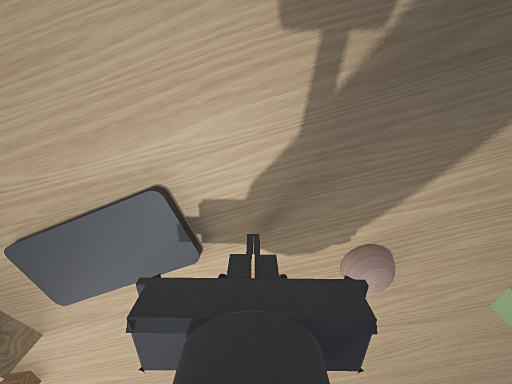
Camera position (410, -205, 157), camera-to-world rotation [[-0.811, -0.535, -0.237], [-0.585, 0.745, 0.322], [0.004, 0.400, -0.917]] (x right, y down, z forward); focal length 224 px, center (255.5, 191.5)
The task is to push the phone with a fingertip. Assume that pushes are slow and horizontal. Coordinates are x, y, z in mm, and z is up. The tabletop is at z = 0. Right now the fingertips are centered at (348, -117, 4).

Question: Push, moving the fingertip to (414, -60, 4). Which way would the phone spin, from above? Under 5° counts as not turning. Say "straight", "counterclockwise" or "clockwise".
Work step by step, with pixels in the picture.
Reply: The push goes from (253, 238) to (148, 246).
In the picture, it goes mostly left.
The center of mass is at (105, 252).
The push's line passes through the center of mass.
Pushing left, through the center of mass, slides it with almost no turn.
Answer: straight

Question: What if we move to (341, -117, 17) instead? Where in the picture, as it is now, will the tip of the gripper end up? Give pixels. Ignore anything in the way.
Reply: (261, 252)

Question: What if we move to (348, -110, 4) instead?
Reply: (248, 244)

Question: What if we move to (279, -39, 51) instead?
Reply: (266, 378)
